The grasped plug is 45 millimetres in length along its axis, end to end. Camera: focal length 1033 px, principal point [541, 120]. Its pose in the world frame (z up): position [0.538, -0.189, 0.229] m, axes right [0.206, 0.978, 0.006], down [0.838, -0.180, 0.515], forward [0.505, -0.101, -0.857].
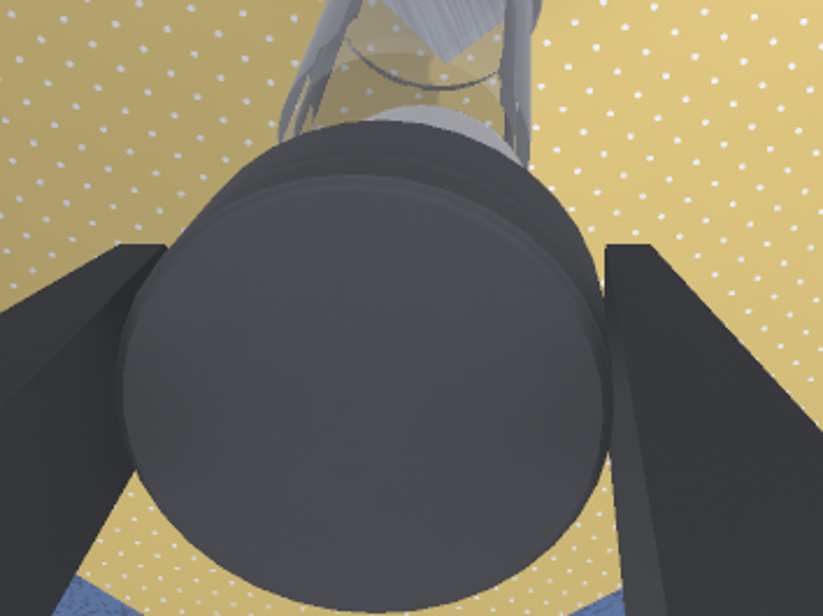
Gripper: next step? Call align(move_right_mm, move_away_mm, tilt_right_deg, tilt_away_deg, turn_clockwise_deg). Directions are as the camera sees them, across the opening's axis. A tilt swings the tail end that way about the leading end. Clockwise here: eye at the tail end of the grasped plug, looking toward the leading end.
align(-3.8, 0.9, 3, 14, 0)

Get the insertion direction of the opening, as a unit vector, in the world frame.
[0.00, 0.00, -1.00]

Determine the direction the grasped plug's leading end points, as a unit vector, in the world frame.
[0.24, -0.05, -0.97]

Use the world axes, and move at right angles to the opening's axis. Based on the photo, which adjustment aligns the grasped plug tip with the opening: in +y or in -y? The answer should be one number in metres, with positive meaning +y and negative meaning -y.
-0.0039

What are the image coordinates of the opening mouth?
[404, 150]

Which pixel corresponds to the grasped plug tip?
[424, 209]

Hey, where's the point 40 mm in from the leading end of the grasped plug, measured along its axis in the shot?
[373, 381]

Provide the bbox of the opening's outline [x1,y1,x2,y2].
[294, 52, 514, 237]

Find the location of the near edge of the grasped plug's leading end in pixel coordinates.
[444, 107]

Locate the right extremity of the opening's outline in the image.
[512, 168]

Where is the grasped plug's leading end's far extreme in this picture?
[405, 305]

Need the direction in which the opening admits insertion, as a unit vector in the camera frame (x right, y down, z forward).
[-0.01, -0.51, 0.86]

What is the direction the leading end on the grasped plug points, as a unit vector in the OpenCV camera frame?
[0.00, -0.29, 0.96]

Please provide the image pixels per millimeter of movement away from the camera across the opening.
6.2

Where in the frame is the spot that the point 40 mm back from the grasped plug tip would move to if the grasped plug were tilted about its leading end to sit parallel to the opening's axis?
[383, 471]

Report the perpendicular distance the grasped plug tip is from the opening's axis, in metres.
0.0039 m
